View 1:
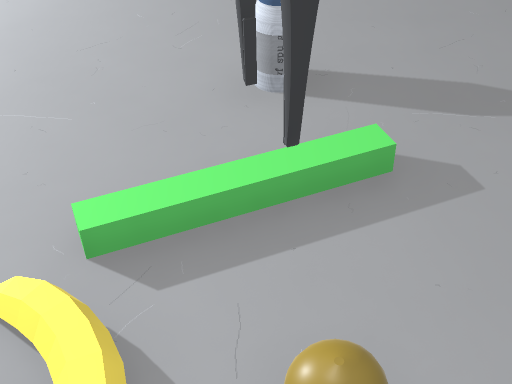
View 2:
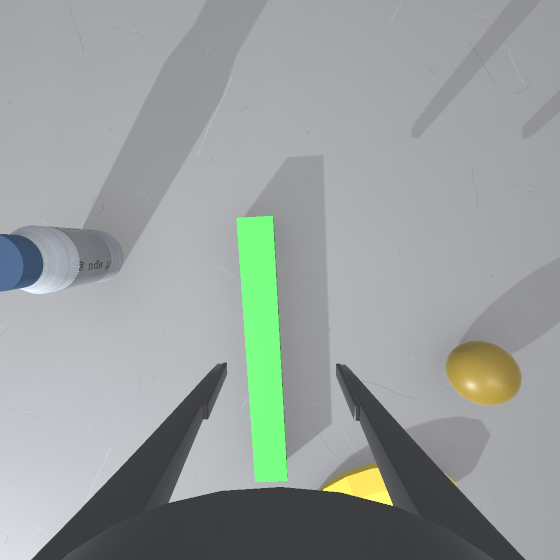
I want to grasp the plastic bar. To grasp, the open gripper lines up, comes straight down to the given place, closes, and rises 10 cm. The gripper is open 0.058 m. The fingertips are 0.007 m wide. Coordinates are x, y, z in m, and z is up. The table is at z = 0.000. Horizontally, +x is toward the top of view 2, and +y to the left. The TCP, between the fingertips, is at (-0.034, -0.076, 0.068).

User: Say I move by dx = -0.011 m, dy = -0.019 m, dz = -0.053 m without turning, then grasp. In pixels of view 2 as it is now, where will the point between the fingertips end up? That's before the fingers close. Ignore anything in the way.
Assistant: (308, 352)

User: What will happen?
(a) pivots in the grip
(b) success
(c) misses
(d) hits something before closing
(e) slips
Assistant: d

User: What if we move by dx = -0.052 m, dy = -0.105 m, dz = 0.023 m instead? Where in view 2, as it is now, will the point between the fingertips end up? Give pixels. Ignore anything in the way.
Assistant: (501, 494)

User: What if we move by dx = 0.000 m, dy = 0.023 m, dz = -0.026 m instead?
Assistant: (244, 350)

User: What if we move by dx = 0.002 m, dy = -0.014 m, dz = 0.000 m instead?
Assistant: (308, 366)

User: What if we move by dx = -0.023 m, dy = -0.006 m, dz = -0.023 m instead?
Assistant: (290, 387)

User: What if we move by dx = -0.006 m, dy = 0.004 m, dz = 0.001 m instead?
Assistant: (273, 380)

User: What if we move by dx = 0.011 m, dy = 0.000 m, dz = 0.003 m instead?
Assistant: (281, 351)

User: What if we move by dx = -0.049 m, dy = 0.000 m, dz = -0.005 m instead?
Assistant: (281, 445)

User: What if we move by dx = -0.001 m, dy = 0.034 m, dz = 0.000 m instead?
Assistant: (217, 369)
